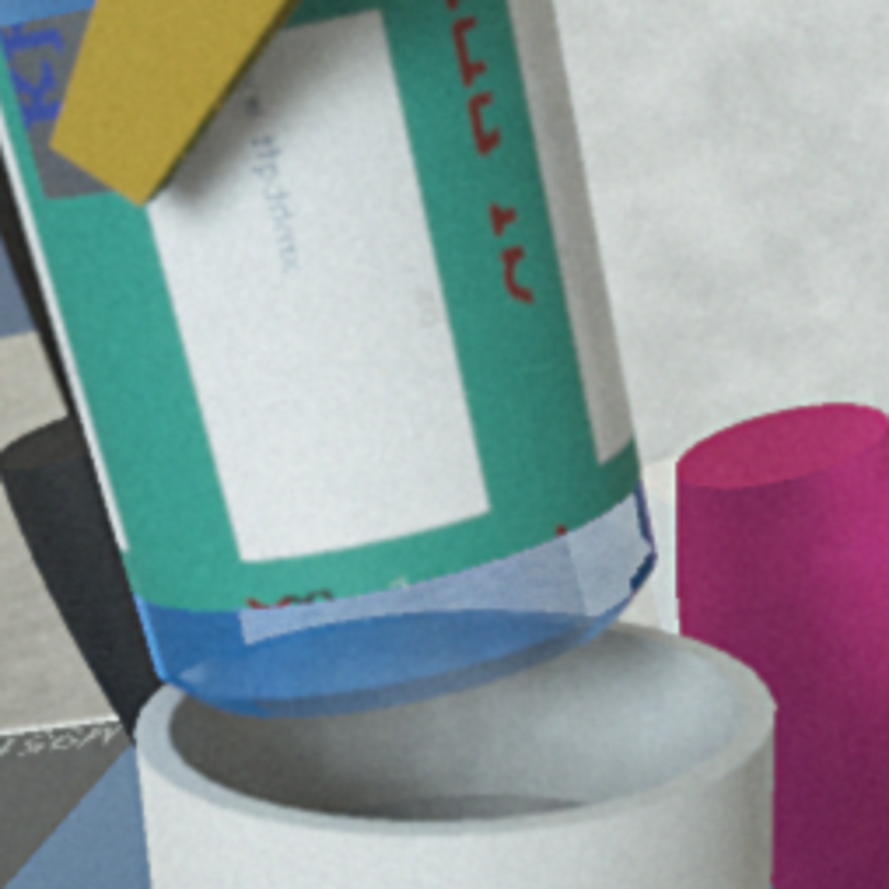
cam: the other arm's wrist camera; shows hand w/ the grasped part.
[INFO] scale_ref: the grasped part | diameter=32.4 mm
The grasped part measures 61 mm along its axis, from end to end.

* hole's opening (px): (458, 708)
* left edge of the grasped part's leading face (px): (196, 679)
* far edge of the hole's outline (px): (451, 618)
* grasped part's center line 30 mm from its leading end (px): (297, 147)
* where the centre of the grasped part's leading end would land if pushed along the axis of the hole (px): (415, 673)
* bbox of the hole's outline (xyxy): [168, 618, 742, 821]
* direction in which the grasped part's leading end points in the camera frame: [0.19, 0.90, 0.40]
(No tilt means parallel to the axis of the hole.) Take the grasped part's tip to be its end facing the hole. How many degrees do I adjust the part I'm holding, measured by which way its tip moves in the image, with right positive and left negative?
-10°
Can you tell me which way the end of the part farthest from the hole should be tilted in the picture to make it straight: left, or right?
Right
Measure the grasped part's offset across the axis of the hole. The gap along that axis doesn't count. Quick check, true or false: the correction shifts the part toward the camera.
True
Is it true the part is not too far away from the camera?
No
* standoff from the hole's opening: 2.7 mm
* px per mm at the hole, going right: 16.3
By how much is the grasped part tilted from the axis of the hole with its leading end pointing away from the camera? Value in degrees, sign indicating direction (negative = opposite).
-2
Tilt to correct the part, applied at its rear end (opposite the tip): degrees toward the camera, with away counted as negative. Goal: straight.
2°
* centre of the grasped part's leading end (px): (413, 633)
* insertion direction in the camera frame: [0.01, 0.91, 0.42]
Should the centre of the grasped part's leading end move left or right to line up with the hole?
right
